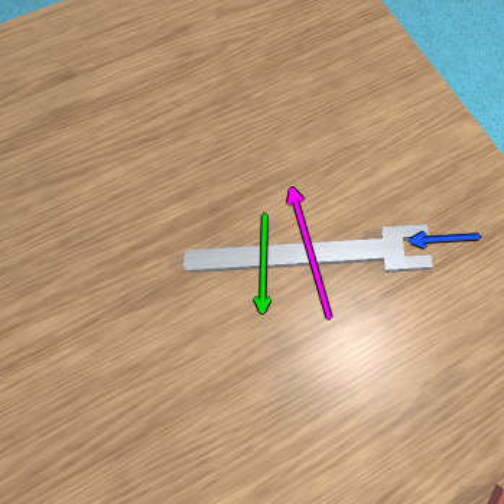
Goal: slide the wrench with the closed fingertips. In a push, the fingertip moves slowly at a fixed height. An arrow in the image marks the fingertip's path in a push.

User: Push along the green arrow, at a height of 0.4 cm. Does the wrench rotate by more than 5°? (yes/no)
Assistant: yes
